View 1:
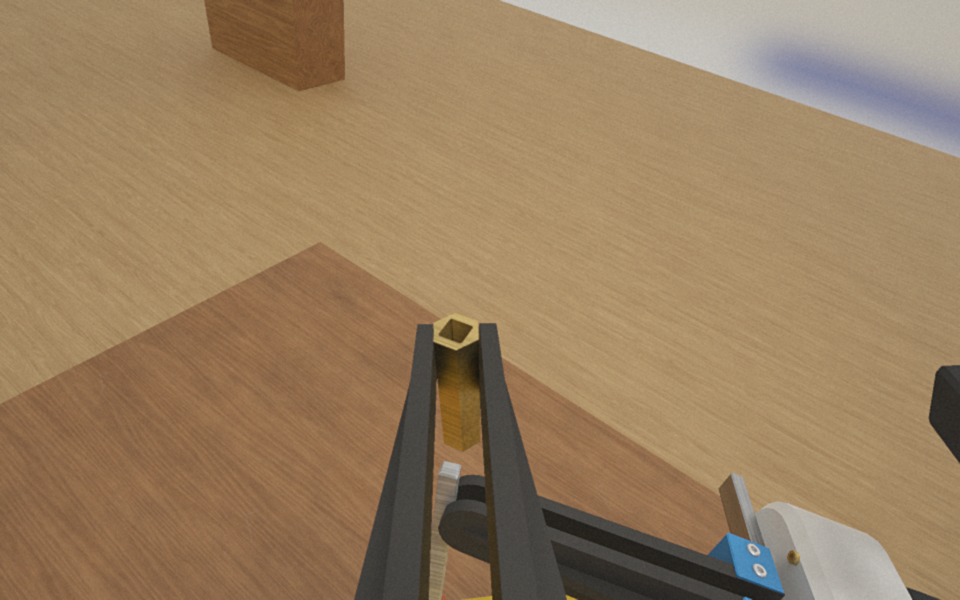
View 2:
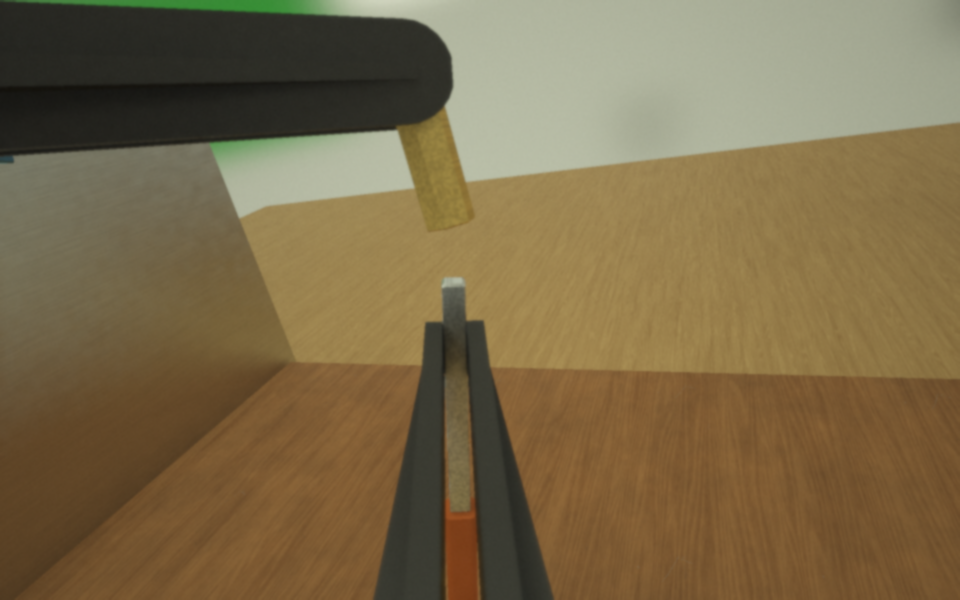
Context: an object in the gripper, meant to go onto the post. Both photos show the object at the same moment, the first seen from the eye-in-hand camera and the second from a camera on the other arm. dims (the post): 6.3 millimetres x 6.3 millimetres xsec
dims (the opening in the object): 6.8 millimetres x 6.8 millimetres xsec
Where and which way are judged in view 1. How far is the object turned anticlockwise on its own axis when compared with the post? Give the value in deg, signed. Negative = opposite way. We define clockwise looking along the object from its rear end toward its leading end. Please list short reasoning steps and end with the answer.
Across its leading end, its midline runs from [445, 426] to [479, 441]
Matched to the post, that would run from [443, 431] to [481, 437]
So it's rolled about 16° clockwise
Final answer: -16

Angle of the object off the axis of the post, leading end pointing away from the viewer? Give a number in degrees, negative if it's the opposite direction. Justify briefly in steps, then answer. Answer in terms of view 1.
Leading end at [462, 434]
30 mm back along its center line: [458, 371]
If it were straight, that would be at [473, 355]
The difference has a component of 15.3 px toward the viewer
At about 2.18 px/mm, that's 15.3 / 2.18 = 7.0 mm
Its rear end leans asin(7.0 / 30) = 13° that way, so its leading end points away from the viewer
Final answer: +13

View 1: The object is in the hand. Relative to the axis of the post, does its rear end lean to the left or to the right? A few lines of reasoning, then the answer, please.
Leading end at [462, 434]
30 mm back along its center line: [458, 371]
If it were straight, that would be at [473, 355]
The difference has a component of 12.7 px to the left
At about 3.64 px/mm, that's 12.7 / 3.64 = 3.5 mm
Its rear end leans asin(3.5 / 30) = 7° that way, so its leading end points to the right
Final answer: Left

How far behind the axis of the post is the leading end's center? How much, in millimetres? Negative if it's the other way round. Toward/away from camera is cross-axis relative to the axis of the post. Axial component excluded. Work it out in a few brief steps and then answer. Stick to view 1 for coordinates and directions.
View 1: leading end at [462, 434], post at [450, 468]
View 2: leading end at [451, 224], post at [453, 280]
Let g be the gap along the axis, d the offset away from view 1's camera, and s the offset to the right in view 1
s ≈ 2.2 mm
In view 1 it looks 10.3 mm out along the axis: 0.68 g + 0.73 d - 0.01 s = 10.3
In view 2 it looks 0.1 mm across the axis (right is positive): 0.99 d + 0.12 s = 0.1
Solving: g = 15.4 mm, d = -0.2 mm
Final answer: -0.2
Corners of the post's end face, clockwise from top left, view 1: [444, 460], [459, 463], [456, 476], [440, 472]
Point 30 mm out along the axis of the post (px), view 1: [459, 396]
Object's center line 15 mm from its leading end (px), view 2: [435, 165]
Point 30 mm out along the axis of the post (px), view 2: [449, 164]
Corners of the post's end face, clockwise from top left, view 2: [443, 277], [463, 276], [463, 283], [443, 283]
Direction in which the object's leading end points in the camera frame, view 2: [0.26, 0.93, 0.26]
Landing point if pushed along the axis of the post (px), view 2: [453, 282]
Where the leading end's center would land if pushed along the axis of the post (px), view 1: [456, 469]
